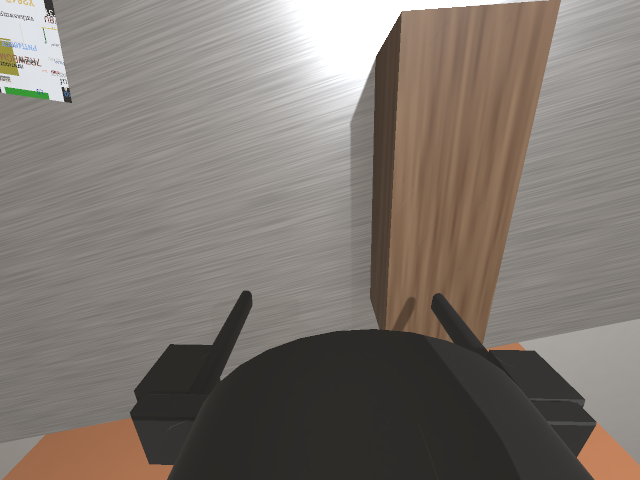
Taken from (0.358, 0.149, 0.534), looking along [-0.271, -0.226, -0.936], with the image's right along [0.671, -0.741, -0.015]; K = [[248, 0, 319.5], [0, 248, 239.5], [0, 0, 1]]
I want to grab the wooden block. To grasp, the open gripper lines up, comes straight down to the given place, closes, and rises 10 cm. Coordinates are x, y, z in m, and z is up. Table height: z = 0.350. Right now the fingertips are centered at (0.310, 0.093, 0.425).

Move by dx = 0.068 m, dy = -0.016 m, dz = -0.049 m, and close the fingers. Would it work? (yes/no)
yes

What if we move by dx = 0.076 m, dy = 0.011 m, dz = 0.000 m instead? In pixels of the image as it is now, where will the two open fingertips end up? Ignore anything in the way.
(338, 172) and (556, 174)

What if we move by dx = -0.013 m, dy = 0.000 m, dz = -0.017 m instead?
(247, 295) and (402, 297)
